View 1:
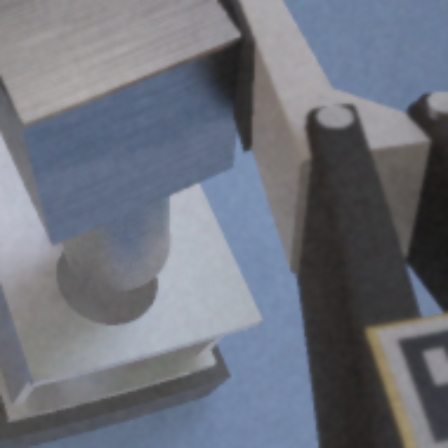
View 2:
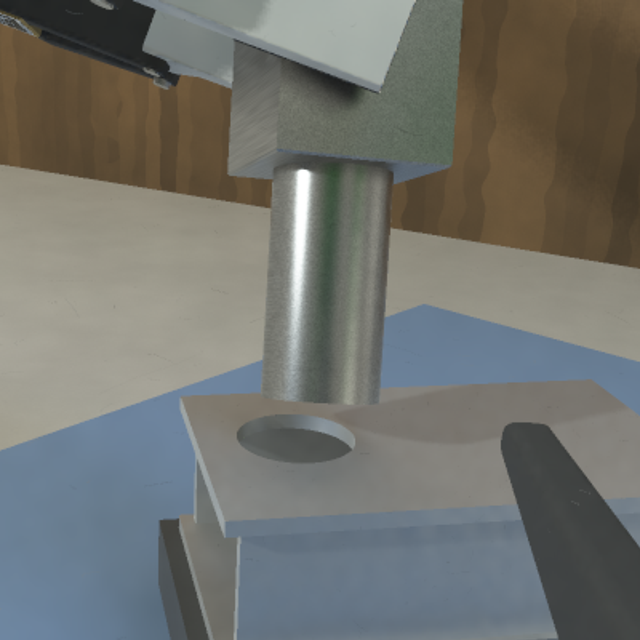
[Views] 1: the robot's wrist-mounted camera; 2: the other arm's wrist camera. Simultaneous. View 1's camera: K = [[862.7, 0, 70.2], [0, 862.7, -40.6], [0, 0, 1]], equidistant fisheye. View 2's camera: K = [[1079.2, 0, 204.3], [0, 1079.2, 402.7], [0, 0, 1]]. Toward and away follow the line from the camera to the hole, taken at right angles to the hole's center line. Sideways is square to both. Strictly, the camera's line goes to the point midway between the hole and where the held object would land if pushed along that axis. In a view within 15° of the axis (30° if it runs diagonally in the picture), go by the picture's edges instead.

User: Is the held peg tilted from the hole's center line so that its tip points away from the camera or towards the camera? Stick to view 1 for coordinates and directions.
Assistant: Away
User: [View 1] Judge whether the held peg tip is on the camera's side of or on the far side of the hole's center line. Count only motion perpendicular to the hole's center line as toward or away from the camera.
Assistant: Far side
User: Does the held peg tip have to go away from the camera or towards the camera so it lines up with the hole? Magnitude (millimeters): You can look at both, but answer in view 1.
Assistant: 4 mm towards
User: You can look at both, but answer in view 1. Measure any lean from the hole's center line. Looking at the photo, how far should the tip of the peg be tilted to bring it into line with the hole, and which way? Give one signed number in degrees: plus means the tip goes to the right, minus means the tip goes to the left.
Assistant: -16°
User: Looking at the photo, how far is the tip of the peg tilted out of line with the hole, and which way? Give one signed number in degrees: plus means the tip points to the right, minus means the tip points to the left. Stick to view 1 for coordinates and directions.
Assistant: 16°
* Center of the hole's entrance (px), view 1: (107, 277)
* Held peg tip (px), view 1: (117, 243)
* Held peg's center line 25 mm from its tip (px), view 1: (111, 193)
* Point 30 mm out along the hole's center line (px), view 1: (144, 219)
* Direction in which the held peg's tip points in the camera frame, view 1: [0.10, 0.71, 0.70]
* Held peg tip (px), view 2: (319, 399)
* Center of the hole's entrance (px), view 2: (295, 437)
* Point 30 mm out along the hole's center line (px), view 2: (303, 306)
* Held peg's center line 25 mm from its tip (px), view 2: (326, 283)
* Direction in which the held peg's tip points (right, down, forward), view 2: [-0.05, 1.00, 0.06]
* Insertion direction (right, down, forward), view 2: [-0.02, 0.92, 0.38]
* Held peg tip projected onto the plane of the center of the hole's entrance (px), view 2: (317, 439)
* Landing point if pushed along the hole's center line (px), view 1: (107, 260)
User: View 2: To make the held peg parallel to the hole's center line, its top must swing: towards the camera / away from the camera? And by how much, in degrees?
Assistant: 19° towards
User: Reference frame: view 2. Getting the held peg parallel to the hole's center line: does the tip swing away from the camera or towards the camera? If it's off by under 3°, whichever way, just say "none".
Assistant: Away
